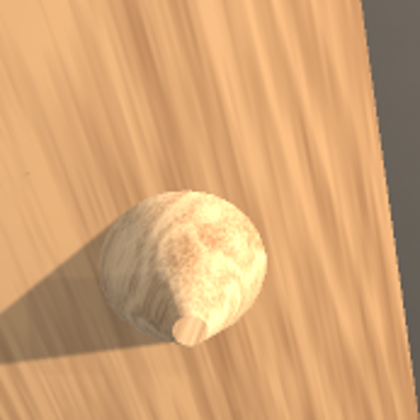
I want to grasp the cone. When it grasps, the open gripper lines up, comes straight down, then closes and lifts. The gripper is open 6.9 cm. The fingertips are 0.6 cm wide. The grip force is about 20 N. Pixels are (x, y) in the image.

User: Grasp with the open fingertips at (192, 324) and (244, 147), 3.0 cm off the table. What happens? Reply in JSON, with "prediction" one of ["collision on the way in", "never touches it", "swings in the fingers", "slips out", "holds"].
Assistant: {"prediction": "collision on the way in"}
